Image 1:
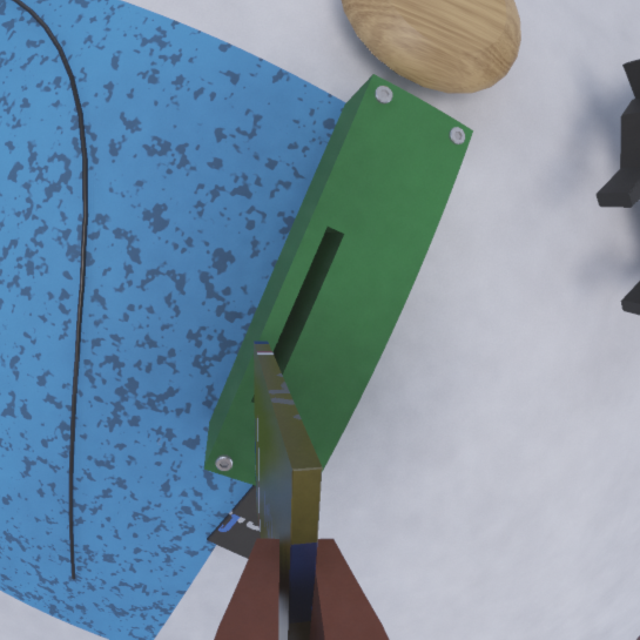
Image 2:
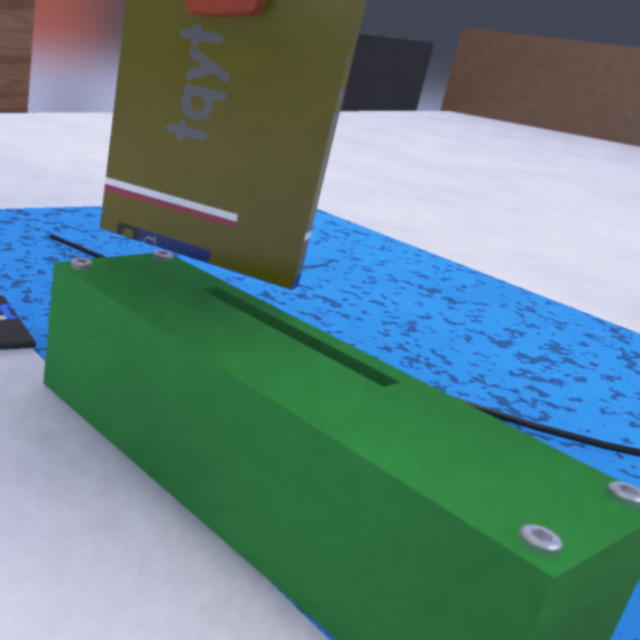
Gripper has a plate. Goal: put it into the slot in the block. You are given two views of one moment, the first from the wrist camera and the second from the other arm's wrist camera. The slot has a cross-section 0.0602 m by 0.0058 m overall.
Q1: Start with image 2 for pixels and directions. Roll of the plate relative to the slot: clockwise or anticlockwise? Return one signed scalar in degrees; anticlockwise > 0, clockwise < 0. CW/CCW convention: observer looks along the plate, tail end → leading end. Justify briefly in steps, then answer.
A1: Across its leading end, its midline runs from [103, 227] to [295, 288]
Matched to the slot, that would run from [131, 222] to [269, 297]
So it's rolled about 23° anticlockwise
Answer: 23
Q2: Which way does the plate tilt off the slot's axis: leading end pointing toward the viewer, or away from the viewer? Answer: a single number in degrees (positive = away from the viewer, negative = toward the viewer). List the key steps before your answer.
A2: If it were straight, the plate would be seen about 73° from end-on
It's seen about 71° from end-on
Its tail end leans 73 - 71 = 2° toward the viewer, so its leading end points away from the viewer
Answer: 2
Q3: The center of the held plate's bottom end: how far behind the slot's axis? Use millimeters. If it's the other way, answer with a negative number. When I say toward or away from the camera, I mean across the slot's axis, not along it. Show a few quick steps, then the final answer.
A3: Image 2: leading end at [193, 256], slot at [289, 330]
Image 1: leading end at [261, 431], slot at [296, 320]
Let g be the gap along the axis, d the offset away from image 2's camera, and s the offset to the right in image 2
s ≈ -27.2 mm
In image 2 it looks 14.2 mm out along the axis: 0.94 g + 0.35 d + 0.03 s = 14.2
In image 1 it looks -27.6 mm across the axis (right is positive): -0.98 d + 0.19 s = -27.6
Solving: g = 7.5 mm, d = 22.9 mm
Answer: 22.9
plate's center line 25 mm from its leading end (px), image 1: [269, 472]
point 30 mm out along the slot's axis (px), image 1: [314, 347]
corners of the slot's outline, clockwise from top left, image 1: [327, 226], [344, 233], [267, 407], [250, 401]
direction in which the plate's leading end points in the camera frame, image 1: [-0.13, -0.13, 0.98]
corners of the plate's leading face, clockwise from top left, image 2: [99, 228], [107, 226], [298, 286], [292, 290]
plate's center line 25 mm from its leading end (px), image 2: [209, 163]
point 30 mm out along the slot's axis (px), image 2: [317, 208]
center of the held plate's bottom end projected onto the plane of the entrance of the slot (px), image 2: [189, 282]
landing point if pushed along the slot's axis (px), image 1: [259, 421]
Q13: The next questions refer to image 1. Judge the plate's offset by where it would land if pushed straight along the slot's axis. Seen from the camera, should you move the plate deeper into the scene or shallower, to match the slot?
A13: Shallower
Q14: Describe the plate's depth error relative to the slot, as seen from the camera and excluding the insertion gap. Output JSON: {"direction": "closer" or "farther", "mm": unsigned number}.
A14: {"direction": "farther", "mm": 29.5}
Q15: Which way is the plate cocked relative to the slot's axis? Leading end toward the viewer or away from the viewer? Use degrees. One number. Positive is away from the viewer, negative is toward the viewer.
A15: 1
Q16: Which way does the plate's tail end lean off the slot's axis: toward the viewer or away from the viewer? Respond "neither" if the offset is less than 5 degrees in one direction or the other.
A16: neither
